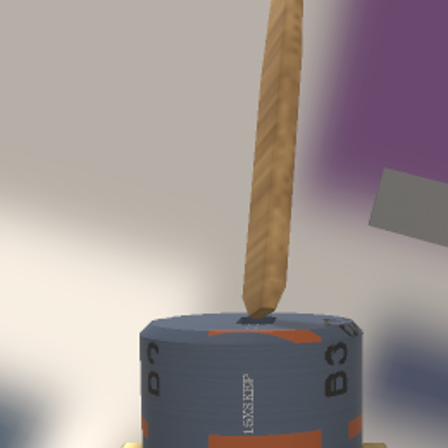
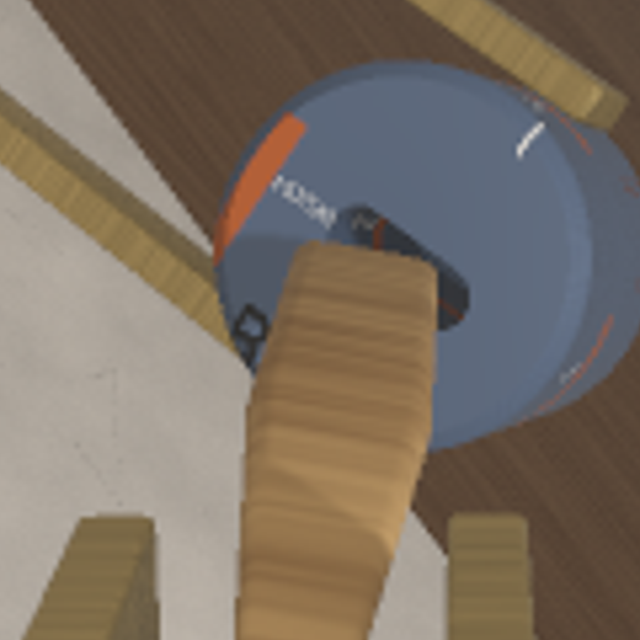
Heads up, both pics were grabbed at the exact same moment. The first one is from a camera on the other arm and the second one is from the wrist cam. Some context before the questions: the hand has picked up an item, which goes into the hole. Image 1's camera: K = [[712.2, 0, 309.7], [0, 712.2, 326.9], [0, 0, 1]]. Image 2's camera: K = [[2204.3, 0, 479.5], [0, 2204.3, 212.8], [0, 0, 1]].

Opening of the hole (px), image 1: [256, 320]
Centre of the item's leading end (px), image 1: [261, 313]
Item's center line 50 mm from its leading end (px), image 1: [280, 70]
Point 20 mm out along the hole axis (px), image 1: [256, 211]
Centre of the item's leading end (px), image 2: [367, 261]
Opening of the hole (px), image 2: [397, 268]
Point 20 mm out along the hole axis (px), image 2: [337, 270]
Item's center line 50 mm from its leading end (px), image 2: [339, 419]
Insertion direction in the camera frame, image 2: [0.24, 0.01, 0.97]
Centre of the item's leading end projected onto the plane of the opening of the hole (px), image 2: [371, 261]
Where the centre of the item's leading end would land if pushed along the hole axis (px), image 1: [261, 321]
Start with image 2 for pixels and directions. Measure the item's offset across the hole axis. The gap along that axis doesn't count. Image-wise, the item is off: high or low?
High
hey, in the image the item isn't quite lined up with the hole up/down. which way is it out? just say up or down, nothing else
up
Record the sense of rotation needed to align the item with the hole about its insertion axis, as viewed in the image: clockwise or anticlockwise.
clockwise
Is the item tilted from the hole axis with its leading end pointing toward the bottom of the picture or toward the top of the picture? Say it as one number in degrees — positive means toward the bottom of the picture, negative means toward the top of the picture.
-15
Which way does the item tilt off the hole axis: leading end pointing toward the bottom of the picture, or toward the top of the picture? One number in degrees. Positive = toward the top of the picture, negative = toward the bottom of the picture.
15
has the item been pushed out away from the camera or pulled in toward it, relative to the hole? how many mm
pushed out away from the camera, 2.8 mm
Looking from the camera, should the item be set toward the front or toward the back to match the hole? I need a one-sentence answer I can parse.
It should be set toward the front.
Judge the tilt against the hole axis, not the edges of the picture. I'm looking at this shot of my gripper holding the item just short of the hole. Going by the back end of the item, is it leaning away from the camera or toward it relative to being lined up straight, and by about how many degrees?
Toward the camera, 14°
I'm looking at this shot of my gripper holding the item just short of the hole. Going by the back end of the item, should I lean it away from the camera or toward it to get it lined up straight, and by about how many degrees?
Away from the camera, 14°
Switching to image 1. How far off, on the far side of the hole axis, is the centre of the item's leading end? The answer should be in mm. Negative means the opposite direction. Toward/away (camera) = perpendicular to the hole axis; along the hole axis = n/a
-2.7
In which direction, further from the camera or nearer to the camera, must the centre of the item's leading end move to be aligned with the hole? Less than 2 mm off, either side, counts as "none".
Further
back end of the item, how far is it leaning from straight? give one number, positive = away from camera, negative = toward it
+20°
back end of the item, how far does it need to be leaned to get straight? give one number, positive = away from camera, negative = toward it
-20°
